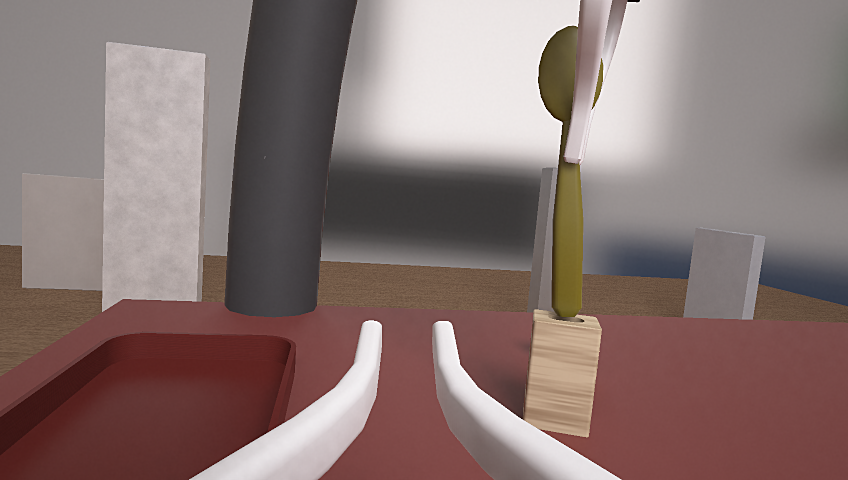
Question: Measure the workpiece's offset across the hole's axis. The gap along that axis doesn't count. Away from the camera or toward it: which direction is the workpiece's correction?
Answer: Toward the camera.
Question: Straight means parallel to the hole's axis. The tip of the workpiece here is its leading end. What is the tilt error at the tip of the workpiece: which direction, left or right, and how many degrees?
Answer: Right, 5°
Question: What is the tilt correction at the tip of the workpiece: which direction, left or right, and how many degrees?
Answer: Left, 5°
